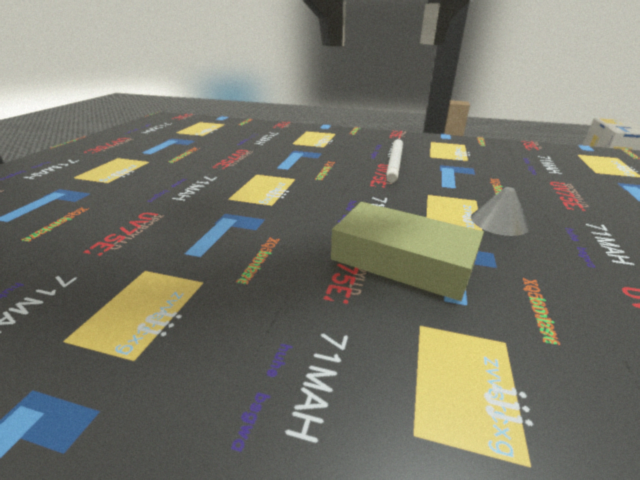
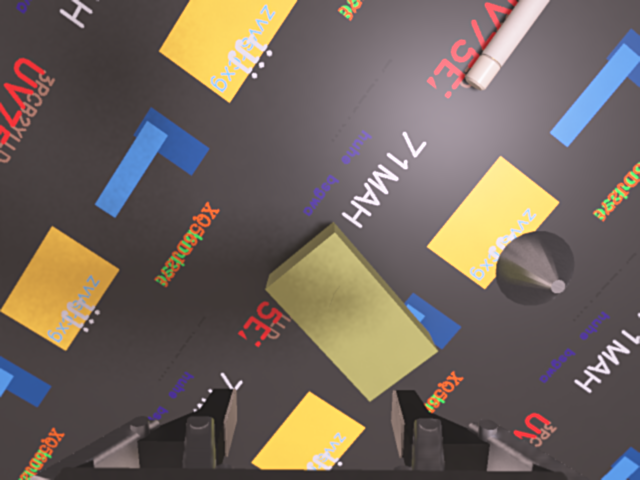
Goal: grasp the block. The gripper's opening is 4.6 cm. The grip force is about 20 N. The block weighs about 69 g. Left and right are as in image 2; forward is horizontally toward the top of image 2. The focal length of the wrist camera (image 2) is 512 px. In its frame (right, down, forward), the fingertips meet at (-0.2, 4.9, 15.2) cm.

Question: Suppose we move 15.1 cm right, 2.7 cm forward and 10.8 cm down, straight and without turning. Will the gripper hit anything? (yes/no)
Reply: no

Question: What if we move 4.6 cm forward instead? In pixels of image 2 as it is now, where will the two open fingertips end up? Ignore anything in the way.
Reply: (229, 257) and (398, 258)
